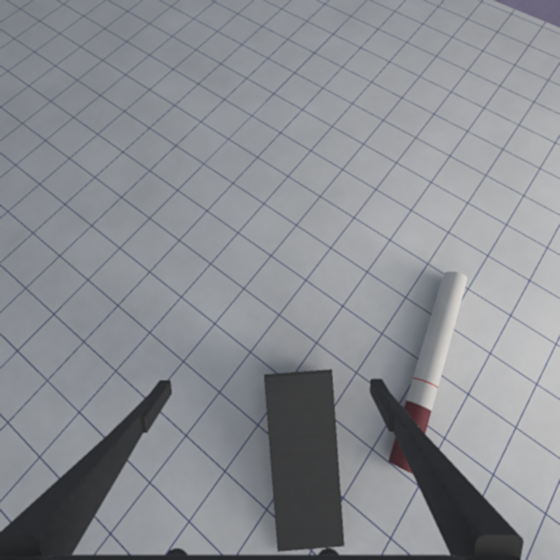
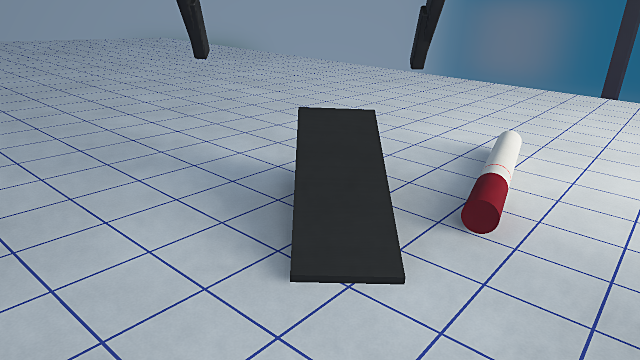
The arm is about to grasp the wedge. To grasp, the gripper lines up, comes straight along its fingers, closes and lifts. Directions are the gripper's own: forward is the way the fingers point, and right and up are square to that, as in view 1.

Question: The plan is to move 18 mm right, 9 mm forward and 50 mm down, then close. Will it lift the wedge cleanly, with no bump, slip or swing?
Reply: No

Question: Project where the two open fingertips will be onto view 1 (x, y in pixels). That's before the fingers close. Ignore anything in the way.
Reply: (216, 458) and (393, 457)

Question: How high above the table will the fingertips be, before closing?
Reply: 33 mm
